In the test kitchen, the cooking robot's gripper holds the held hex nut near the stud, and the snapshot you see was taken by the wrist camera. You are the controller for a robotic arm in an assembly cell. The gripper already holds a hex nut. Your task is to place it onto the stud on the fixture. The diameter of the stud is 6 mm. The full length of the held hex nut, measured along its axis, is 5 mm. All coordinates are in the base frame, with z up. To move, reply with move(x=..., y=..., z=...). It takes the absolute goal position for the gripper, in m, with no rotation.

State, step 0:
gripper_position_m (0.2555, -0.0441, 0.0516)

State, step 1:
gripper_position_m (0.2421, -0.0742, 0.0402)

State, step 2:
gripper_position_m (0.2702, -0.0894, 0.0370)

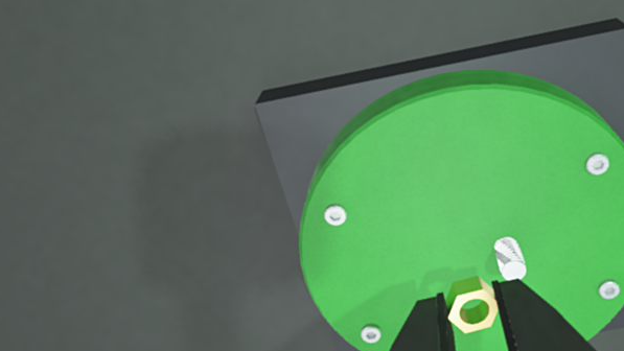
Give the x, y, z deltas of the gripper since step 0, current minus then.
(0.0147, -0.0453, -0.0146)
